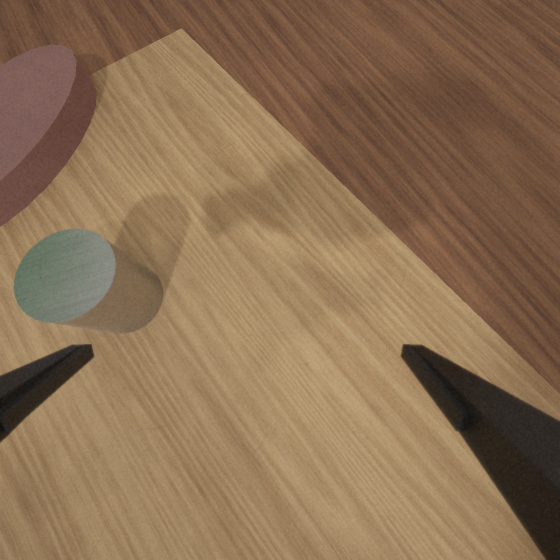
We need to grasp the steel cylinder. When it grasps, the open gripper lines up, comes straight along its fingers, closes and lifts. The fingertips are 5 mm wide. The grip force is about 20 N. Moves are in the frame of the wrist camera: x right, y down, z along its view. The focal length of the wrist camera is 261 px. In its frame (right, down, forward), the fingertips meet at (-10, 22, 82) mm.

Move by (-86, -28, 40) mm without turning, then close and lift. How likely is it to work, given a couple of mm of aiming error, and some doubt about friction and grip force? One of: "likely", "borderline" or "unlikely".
likely

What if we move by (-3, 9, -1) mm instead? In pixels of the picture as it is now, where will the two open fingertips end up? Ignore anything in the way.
(81, 377) and (390, 377)

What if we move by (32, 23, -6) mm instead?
(189, 433) and (519, 433)

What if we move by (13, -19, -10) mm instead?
(117, 292) and (464, 292)

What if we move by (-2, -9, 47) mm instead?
(158, 306) and (353, 306)

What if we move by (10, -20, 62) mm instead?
(191, 283) and (366, 283)

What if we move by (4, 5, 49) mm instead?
(171, 333) and (363, 333)

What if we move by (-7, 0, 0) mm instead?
(70, 351) and (377, 351)
